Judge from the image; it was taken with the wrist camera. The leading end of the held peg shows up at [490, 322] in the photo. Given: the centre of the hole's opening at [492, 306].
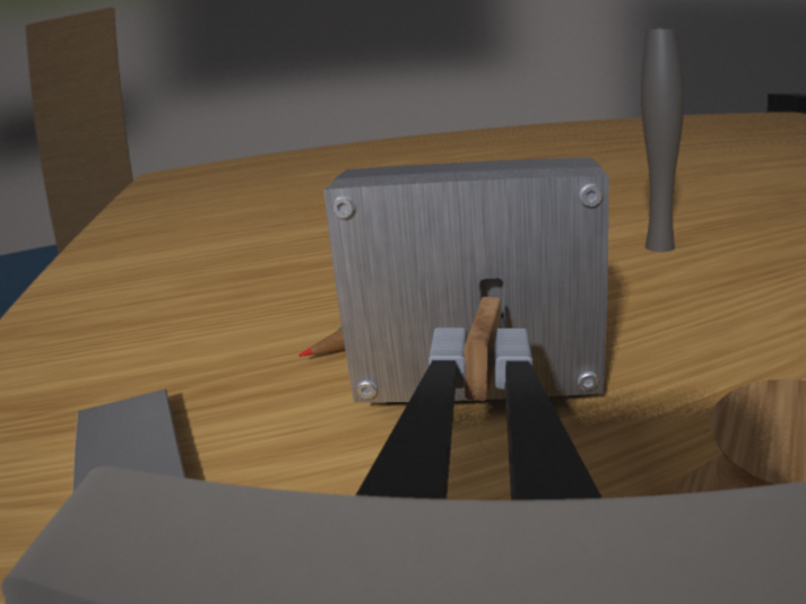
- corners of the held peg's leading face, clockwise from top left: [481, 296], [501, 297], [499, 347], [481, 346]
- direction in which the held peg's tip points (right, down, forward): [0.15, -0.32, 0.94]
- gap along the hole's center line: 9.3 mm
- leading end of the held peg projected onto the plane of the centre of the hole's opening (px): [490, 310]
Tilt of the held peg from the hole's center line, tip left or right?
right
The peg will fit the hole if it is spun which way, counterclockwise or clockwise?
counterclockwise
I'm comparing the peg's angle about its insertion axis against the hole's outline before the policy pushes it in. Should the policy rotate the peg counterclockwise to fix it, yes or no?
Yes.
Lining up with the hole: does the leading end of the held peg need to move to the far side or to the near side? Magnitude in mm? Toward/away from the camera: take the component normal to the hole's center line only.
1.3 mm to the near side
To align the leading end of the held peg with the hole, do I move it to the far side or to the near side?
near side
